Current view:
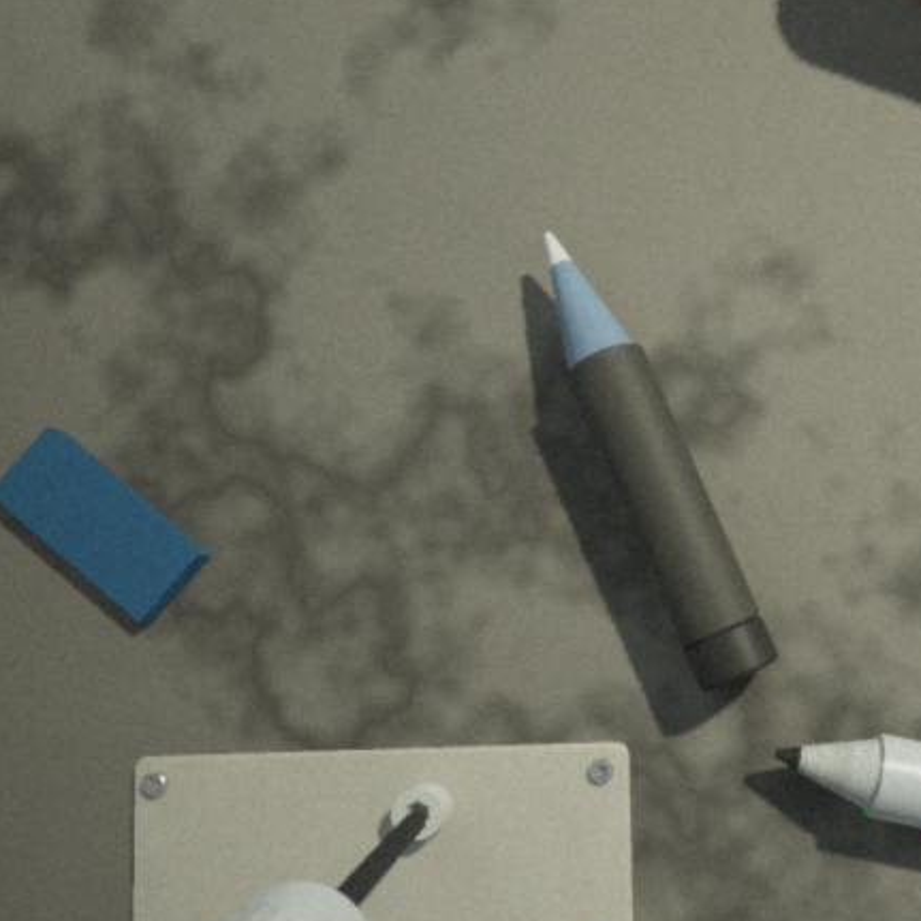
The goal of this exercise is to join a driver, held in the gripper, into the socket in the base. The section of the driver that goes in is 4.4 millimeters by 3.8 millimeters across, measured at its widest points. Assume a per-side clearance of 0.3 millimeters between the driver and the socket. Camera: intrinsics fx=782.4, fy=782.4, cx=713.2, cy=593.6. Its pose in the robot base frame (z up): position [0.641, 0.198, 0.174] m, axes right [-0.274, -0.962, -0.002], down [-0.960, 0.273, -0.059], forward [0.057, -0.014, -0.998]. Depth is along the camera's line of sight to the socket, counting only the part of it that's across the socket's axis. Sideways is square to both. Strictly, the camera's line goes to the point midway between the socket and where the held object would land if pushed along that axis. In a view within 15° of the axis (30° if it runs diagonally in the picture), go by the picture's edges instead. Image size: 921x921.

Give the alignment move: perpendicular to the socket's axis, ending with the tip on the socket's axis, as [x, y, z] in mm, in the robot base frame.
[0.3, 2.6, 0.0]
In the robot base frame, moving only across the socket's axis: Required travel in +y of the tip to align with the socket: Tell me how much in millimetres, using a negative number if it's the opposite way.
+2.6
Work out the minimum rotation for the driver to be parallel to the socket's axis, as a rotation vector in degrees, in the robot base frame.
[3, 11, 0]
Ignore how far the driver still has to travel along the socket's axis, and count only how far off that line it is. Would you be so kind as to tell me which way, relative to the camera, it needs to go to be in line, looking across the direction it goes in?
Away from the camera
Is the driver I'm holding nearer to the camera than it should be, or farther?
It's nearer than it should be.
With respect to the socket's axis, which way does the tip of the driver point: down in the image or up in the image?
Up
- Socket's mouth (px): (416, 814)
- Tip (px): (416, 819)
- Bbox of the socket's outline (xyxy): [405, 802, 427, 826]
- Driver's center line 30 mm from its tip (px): (345, 899)
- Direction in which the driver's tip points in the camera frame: [0.00, -0.13, 0.99]
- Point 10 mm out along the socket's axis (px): (396, 826)
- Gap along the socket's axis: 6.6 mm
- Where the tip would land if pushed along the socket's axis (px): (429, 812)
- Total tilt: 11.0°
